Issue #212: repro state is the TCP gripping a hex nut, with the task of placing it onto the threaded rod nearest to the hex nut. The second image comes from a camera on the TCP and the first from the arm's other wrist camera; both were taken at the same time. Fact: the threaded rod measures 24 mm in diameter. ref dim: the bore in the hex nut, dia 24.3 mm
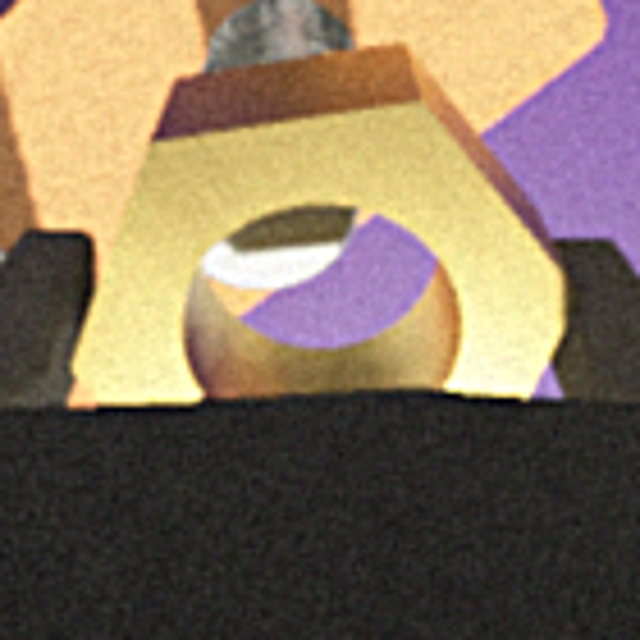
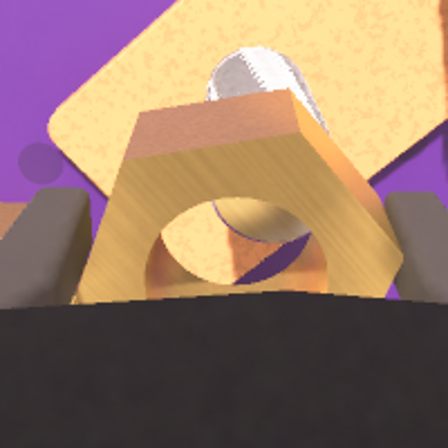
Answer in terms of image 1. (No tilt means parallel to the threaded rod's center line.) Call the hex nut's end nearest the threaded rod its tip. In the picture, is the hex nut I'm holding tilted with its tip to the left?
Yes

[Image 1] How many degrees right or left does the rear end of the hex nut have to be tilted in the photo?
2° left.

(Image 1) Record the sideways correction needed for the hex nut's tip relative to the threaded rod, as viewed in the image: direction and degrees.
Right, 2°

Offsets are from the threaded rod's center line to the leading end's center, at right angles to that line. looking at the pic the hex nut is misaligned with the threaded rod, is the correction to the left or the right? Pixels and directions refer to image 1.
to the left

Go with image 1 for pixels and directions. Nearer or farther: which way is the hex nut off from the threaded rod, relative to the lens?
Nearer

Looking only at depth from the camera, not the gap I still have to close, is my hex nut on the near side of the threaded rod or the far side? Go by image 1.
It's on the near side.

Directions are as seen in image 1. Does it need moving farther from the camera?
Yes.
